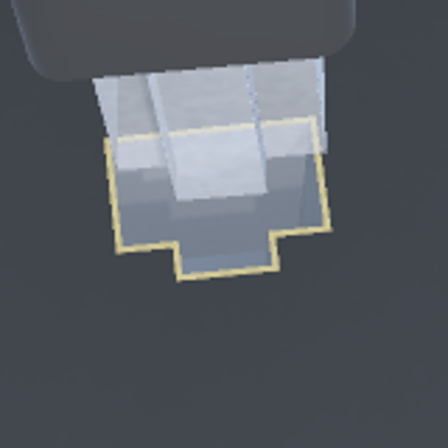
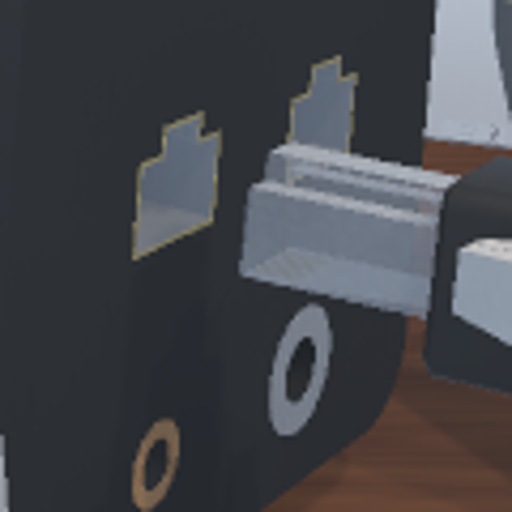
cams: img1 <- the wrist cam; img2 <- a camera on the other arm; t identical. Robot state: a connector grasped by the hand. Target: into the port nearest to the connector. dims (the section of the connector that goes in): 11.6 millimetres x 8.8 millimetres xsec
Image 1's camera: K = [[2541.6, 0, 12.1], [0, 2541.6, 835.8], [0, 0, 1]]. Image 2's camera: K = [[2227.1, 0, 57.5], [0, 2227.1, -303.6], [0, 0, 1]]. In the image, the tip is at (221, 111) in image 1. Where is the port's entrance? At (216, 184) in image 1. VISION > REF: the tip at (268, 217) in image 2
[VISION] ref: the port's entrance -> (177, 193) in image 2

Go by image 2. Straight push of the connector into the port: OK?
Not yet. Swing the connector's back end 2 deg toward the bottom of the picture and 7 deg nearer to the camera, pivoting on its tip. Roll it 6 deg anticlockwise, as seen from its back end. Then slide it straight in.
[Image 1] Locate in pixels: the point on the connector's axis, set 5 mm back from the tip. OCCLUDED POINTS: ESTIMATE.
(211, 62)
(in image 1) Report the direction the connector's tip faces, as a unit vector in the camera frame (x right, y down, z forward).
[0.18, 0.26, 0.95]
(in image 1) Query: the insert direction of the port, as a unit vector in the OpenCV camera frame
[0.05, 0.27, 0.96]
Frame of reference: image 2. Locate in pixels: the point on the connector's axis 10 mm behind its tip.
(394, 245)
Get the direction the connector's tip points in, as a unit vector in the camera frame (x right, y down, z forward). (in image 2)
[-0.90, -0.11, 0.42]
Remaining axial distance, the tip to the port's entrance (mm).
8.1 mm
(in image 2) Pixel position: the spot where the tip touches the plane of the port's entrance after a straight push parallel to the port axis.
(177, 192)
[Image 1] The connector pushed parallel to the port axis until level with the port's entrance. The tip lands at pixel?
(216, 185)
